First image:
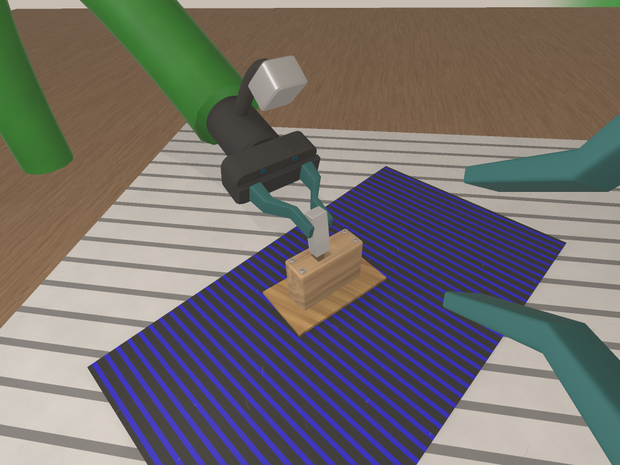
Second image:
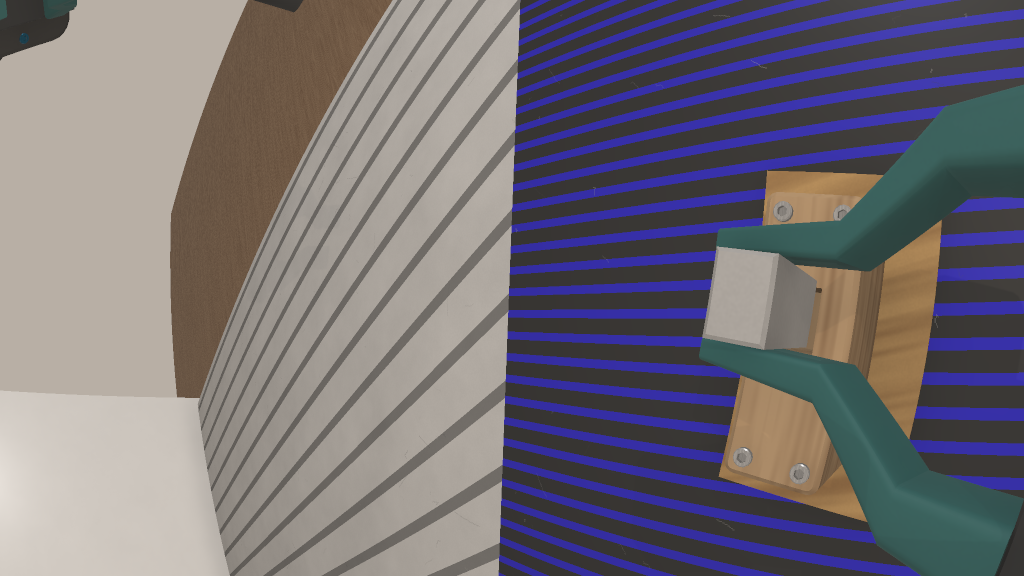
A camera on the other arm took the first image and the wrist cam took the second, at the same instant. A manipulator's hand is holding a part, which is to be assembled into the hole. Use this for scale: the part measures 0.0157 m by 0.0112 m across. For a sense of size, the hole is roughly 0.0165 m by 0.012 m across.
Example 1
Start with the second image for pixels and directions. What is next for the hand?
Swing the part's rear end 5° to the far side, pivoting on its leading end. Shift the part 1.7 mm toward the bottom of the picture. Then slide it straight in.
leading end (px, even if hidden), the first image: (319, 251)
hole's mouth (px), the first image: (321, 254)
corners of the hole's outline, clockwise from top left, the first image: (310, 254), (324, 246), (332, 253), (318, 261)
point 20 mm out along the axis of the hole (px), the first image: (321, 238)
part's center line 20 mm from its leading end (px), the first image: (318, 234)
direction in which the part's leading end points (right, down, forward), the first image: [0.10, 0.78, 0.62]
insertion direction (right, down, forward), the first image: [0.03, 0.75, 0.66]
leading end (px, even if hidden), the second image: (790, 310)
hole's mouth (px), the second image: (795, 318)
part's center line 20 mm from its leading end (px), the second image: (772, 305)
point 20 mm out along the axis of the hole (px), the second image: (770, 315)
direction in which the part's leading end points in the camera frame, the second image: [0.65, 0.09, 0.75]
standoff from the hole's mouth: 5.0 mm
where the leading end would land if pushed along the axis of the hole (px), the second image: (796, 311)
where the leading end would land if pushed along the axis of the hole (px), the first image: (319, 255)

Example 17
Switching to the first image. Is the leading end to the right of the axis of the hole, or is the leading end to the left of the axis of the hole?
left

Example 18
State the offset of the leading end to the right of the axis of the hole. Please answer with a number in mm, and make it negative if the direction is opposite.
-1.4
